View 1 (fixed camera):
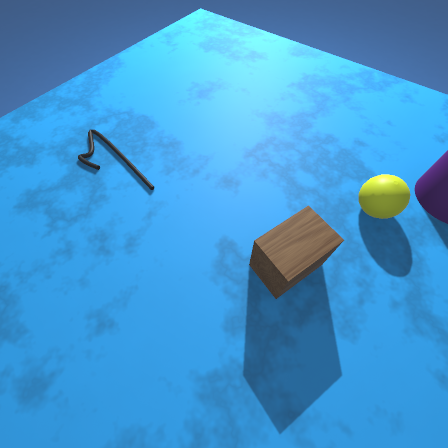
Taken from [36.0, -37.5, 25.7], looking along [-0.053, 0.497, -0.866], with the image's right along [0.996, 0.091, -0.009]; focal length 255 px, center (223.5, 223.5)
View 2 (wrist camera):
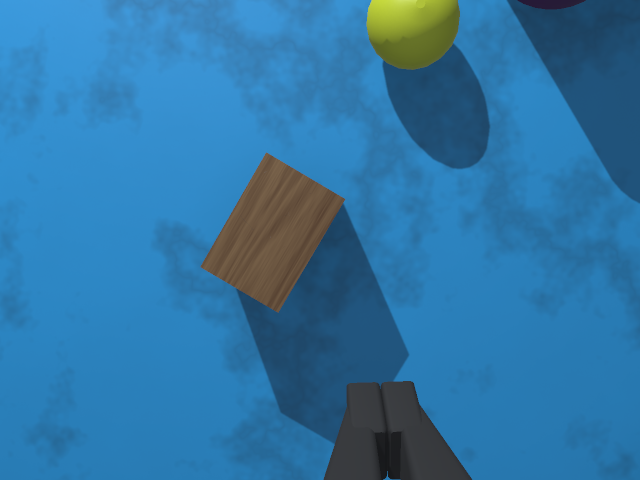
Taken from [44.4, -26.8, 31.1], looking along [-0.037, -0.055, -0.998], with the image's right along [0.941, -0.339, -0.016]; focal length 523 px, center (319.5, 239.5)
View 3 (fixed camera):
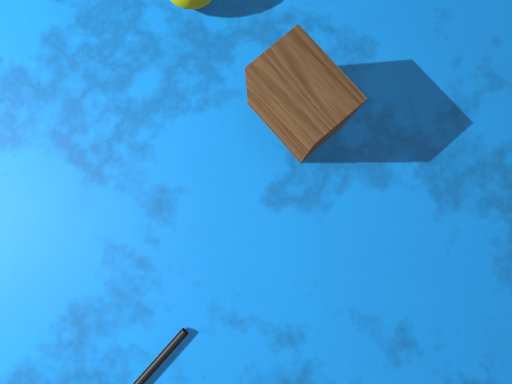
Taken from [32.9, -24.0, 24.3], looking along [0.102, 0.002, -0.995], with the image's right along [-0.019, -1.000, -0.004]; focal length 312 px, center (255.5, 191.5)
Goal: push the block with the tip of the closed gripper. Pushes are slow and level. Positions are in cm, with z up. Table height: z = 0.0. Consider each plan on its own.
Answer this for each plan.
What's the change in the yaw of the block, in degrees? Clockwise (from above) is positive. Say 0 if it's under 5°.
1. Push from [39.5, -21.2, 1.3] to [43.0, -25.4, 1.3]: 57
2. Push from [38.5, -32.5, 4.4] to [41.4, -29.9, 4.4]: -18
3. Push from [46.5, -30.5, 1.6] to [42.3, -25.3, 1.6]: -27
